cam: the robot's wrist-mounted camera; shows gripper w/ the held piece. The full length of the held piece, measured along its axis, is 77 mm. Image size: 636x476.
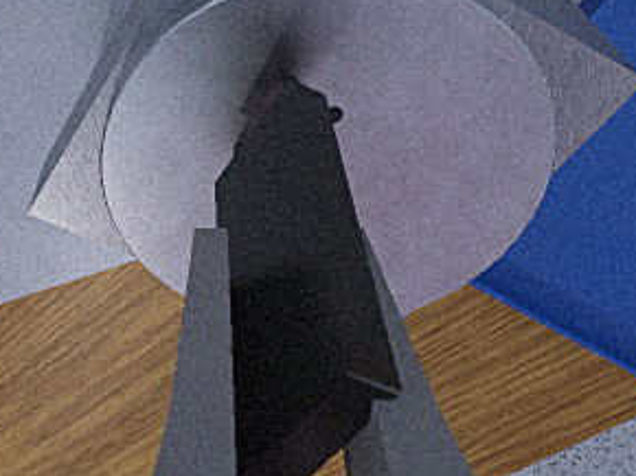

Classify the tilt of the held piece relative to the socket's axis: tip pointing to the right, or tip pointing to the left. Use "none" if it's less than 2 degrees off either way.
none

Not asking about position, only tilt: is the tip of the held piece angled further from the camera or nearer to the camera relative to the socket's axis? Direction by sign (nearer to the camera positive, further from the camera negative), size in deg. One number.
0

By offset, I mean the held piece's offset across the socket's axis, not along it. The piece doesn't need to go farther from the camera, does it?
Yes, it does.

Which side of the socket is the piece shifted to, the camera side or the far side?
The camera side, 11 mm.

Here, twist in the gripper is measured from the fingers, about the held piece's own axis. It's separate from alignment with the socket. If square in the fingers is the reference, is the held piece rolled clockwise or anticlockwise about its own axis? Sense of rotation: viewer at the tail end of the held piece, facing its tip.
clockwise
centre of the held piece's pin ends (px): (265, 116)
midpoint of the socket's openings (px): (307, 146)

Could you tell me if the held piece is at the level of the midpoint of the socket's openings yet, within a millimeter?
yes
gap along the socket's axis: 0 mm
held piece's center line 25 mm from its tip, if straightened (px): (274, 190)
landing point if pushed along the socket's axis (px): (265, 116)
